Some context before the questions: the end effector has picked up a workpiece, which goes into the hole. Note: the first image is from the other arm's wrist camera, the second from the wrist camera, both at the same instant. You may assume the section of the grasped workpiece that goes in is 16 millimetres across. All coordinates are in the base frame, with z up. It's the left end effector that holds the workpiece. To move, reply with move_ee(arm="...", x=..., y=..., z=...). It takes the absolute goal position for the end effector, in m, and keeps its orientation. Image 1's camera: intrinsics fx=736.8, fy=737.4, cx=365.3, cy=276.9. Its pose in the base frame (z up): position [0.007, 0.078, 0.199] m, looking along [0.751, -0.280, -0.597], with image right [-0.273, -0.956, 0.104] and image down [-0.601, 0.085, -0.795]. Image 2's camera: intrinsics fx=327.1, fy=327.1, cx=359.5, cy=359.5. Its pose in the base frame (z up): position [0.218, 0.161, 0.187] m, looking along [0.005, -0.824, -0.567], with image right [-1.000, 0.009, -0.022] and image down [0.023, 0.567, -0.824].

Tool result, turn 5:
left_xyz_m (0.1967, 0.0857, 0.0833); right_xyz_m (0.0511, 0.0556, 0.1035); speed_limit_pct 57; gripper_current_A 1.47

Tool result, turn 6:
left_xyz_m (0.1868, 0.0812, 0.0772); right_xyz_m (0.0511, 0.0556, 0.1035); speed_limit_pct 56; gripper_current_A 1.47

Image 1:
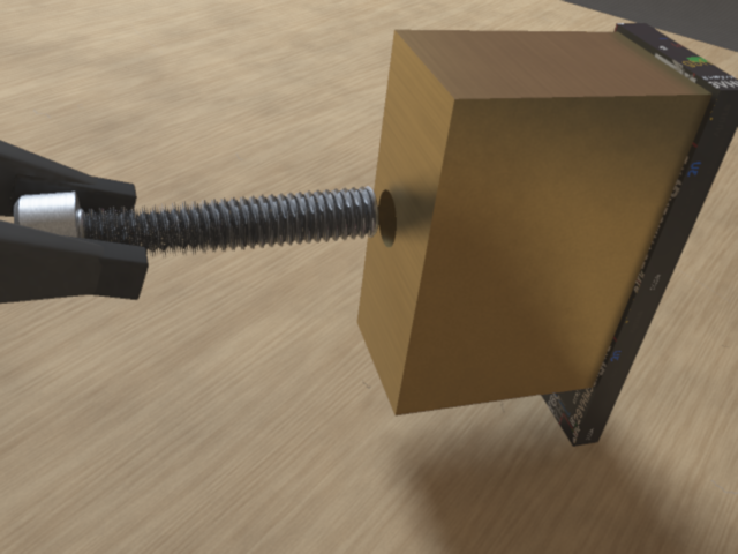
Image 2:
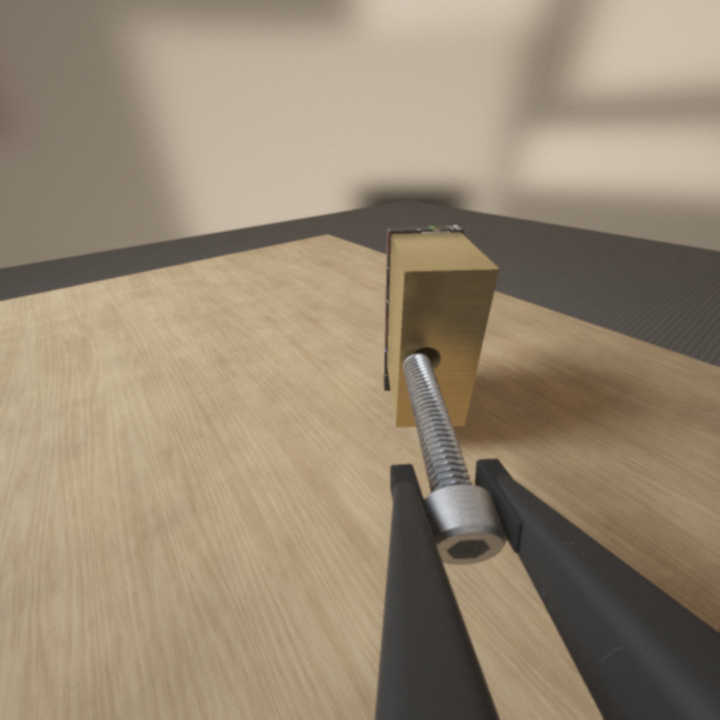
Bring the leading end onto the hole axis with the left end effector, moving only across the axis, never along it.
move_ee(arm="left", x=0.1815, y=0.0812, z=0.0778)
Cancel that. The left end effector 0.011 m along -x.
move_ee(arm="left", x=0.1758, y=0.0812, z=0.0772)
